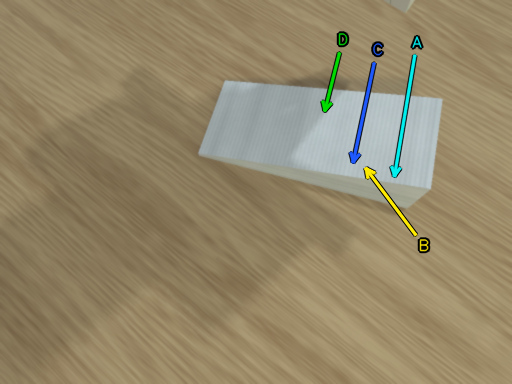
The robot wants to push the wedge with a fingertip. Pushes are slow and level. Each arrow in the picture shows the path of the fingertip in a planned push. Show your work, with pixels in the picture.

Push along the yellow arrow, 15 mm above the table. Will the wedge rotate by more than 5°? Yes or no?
Center of mass: (341, 140)
Path: (415, 234) to (366, 168)
Looking along the push, its line passes 1 mm left of the center of mass.
The fingertip meets that side 46° from head-on, so it slides along it, and the force ends up right of the center of mass.
That turns it counterclockwise.
Answer: Yes
